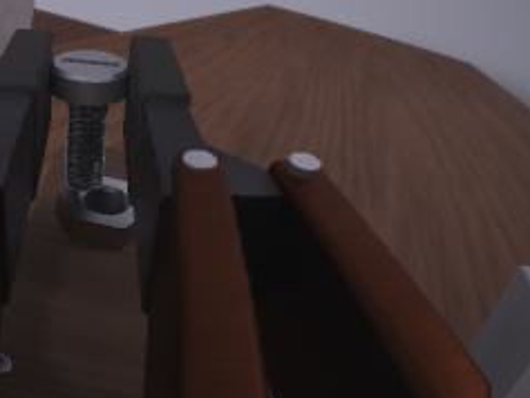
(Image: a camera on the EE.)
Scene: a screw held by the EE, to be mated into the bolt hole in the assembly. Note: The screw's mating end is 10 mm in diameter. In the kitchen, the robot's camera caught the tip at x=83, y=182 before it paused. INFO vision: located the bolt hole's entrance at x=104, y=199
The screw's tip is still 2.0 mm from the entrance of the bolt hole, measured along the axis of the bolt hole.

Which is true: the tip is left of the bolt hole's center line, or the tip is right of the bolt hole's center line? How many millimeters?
left, 6.2 mm

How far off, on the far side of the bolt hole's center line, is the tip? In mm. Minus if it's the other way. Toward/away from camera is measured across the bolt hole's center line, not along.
2.7

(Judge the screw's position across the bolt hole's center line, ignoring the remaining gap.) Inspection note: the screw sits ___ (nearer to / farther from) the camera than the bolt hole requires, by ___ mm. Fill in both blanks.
Farther from, 2.7 mm

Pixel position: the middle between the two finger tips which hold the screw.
x=89, y=83

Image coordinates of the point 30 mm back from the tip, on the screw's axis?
x=89, y=73

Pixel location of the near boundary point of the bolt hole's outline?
x=102, y=211

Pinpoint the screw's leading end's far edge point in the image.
x=85, y=172

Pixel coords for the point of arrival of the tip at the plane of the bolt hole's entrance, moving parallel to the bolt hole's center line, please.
x=82, y=188

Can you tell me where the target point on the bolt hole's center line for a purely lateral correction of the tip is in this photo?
x=106, y=192
